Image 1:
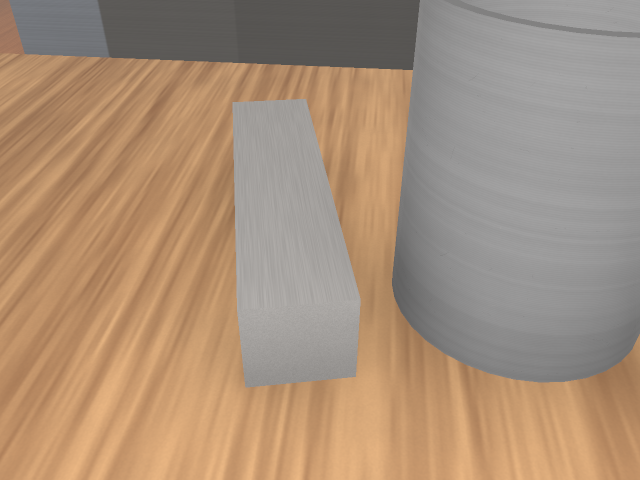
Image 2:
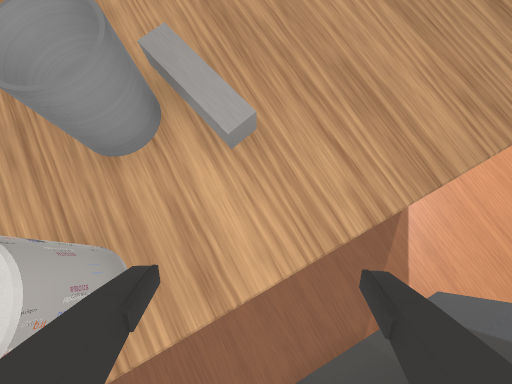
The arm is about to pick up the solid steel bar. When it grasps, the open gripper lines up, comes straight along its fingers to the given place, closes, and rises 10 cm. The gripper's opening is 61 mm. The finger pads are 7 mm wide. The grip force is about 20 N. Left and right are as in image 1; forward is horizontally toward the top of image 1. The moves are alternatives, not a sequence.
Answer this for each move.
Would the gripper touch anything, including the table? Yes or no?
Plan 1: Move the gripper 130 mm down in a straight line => No
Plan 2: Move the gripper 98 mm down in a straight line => No
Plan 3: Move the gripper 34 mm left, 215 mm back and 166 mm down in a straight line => Yes
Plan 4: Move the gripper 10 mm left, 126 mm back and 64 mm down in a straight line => No
